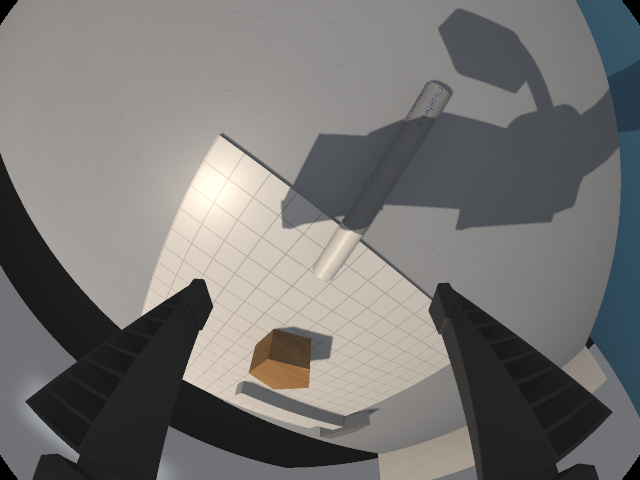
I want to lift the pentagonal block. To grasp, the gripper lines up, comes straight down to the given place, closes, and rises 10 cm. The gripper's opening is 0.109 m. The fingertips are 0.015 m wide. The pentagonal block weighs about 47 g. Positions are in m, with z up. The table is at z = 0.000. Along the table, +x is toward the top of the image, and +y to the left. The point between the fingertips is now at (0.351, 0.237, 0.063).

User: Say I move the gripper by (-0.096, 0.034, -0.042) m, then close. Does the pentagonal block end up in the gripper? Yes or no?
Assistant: No

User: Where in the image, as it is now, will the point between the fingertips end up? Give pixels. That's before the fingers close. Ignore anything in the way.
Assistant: (281, 347)

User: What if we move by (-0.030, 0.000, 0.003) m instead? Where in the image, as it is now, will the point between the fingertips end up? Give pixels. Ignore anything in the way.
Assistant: (320, 344)

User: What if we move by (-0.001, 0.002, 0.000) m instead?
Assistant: (315, 301)

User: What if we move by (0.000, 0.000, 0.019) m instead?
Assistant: (320, 332)

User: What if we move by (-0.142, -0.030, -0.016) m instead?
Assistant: (353, 397)

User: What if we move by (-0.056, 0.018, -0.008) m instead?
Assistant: (293, 353)

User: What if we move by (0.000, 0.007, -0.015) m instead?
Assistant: (306, 280)

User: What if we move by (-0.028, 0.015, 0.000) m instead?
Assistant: (292, 337)
